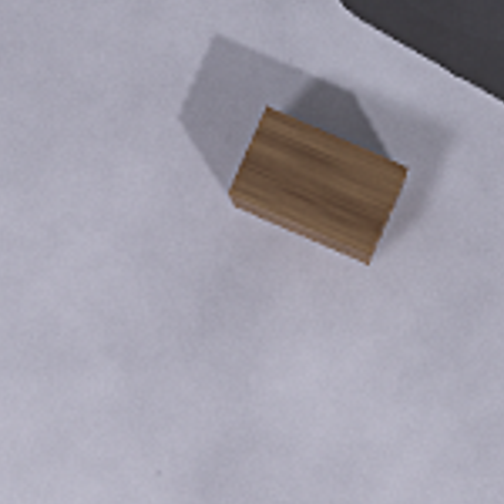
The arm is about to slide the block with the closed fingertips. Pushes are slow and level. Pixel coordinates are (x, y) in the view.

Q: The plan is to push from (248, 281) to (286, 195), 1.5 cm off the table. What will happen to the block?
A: It slides, and turns clockwise by about 15° (seen from above).
